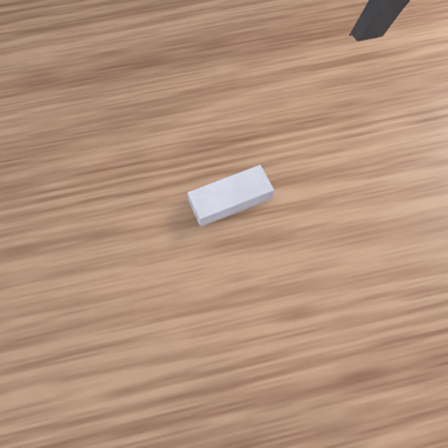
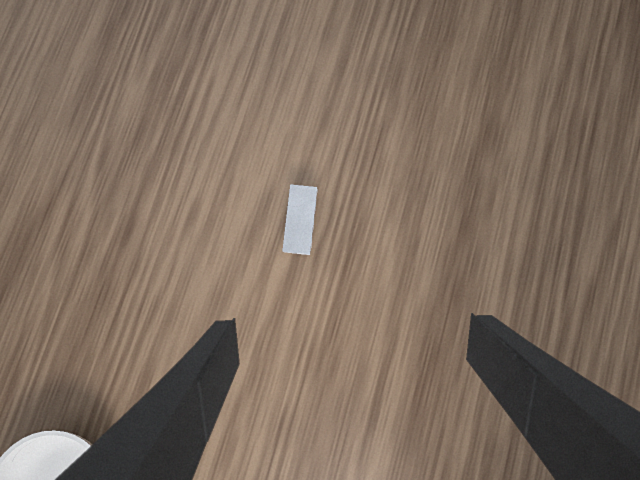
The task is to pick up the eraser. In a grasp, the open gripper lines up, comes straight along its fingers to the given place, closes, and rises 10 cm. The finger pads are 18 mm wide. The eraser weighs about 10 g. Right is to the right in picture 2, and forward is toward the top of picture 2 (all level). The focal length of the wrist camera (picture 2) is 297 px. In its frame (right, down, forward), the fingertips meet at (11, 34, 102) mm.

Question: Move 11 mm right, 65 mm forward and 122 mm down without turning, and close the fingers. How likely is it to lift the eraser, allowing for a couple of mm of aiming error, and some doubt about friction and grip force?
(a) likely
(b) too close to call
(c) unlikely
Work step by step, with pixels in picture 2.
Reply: Open fingertips: (298, 218) and (400, 216)
Their height above the table: 11 mm
Way in: a finger hits the eraser at (298, 230).
Answer: c

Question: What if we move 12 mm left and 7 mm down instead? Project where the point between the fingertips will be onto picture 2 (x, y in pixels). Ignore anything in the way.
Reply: (318, 334)

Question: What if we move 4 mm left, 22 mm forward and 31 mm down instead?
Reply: (335, 273)

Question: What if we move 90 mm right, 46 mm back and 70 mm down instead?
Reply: (502, 395)
